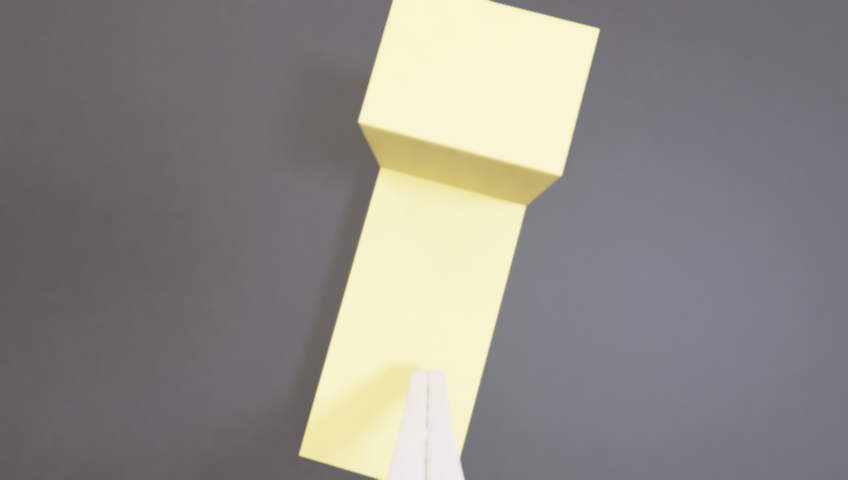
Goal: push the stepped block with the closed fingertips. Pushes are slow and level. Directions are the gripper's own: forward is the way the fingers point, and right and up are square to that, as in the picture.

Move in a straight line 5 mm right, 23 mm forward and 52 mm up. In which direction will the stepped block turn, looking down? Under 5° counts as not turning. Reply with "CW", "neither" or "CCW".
neither
